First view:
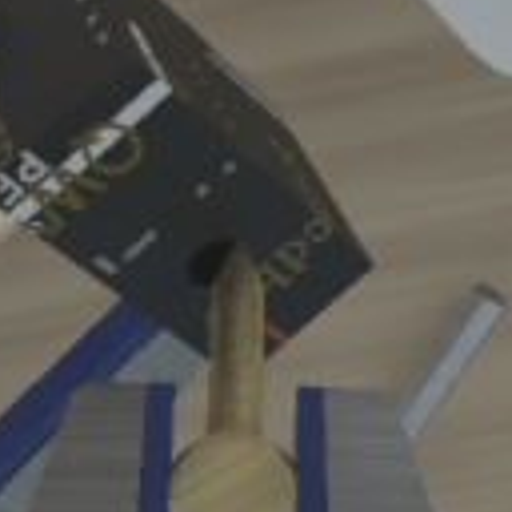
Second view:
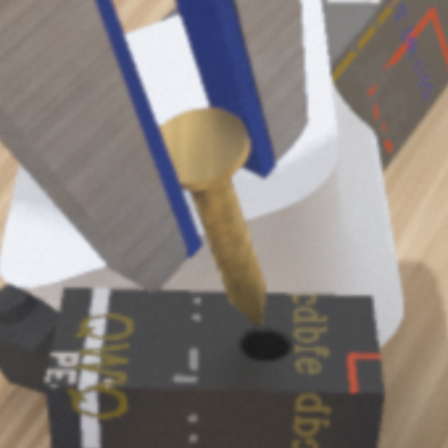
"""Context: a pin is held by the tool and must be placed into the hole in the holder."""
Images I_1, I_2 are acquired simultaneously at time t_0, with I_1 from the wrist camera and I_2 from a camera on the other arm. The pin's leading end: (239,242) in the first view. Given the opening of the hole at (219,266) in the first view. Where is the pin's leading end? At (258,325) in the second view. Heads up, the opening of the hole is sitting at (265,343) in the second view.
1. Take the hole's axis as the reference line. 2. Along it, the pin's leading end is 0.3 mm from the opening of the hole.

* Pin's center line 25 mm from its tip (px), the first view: (233,467)
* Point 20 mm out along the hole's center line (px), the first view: (307,435)
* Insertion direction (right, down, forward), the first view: [-0.38, -0.56, 0.74]
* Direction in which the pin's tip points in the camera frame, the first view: [-0.04, -0.58, 0.82]
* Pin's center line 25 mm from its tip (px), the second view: (202,160)
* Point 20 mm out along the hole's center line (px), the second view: (274,176)
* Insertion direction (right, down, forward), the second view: [-0.07, 0.77, 0.63]
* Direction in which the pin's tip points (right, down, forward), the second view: [0.16, 0.57, 0.80]
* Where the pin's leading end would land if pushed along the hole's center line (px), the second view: (258,326)
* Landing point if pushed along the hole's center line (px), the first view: (238,240)

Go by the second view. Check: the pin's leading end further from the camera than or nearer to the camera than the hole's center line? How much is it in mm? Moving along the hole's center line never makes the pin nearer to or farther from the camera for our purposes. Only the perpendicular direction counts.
Further, 3 mm

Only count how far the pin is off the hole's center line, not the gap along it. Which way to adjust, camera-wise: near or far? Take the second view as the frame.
Near.

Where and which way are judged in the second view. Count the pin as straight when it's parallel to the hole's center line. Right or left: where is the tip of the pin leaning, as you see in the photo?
right

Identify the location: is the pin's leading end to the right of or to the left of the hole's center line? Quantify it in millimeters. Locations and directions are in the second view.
Left, 1 mm

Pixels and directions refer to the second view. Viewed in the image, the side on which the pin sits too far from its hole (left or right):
Left

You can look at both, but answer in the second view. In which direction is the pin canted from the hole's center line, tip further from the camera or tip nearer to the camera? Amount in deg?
Further, 15.5°
